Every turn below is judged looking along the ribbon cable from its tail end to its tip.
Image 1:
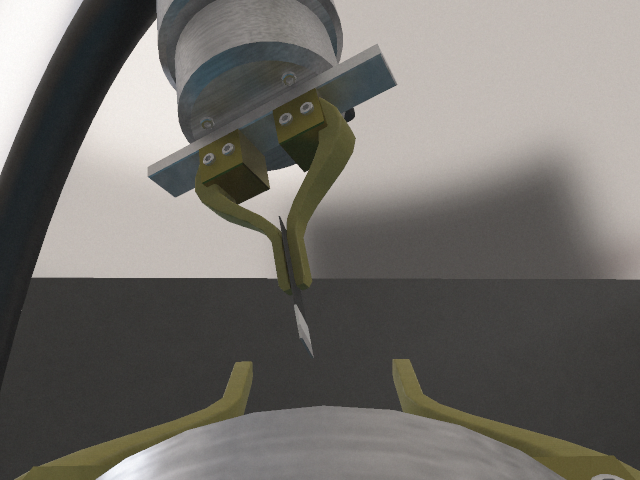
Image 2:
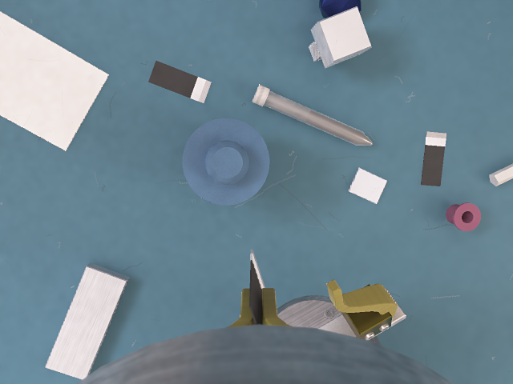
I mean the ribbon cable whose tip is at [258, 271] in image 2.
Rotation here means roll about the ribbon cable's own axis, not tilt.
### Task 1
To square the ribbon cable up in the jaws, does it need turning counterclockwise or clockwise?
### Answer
clockwise
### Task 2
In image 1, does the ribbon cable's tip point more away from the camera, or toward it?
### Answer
toward
